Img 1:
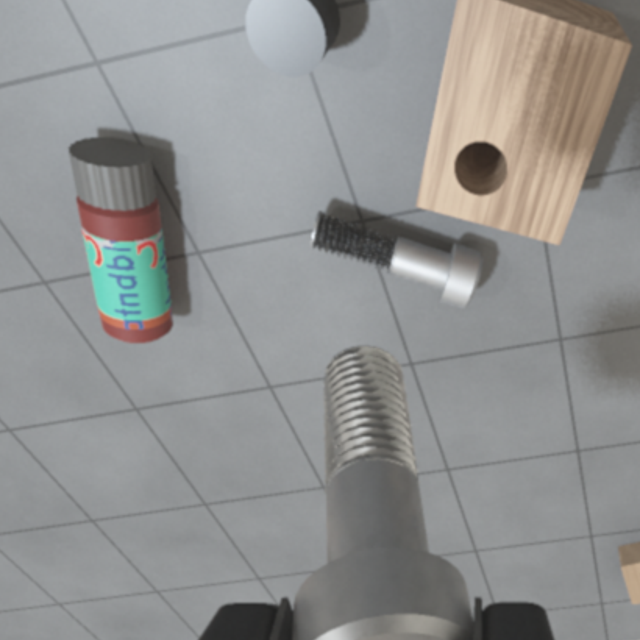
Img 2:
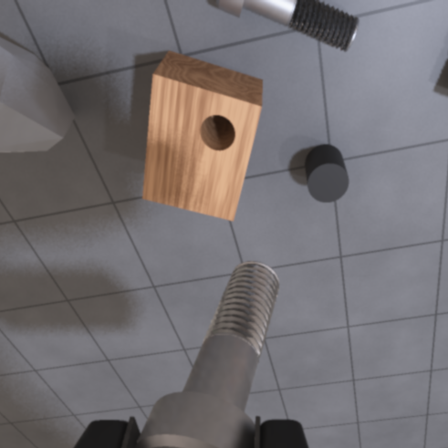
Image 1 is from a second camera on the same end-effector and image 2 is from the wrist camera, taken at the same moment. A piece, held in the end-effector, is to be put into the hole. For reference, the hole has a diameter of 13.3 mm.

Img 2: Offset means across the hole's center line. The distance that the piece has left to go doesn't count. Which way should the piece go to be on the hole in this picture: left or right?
left
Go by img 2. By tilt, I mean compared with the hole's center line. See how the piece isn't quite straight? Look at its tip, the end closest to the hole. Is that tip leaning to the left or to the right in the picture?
Right
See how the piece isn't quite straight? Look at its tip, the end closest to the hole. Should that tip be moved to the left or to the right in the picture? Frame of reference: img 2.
Left
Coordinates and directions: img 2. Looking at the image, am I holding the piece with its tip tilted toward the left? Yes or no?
No
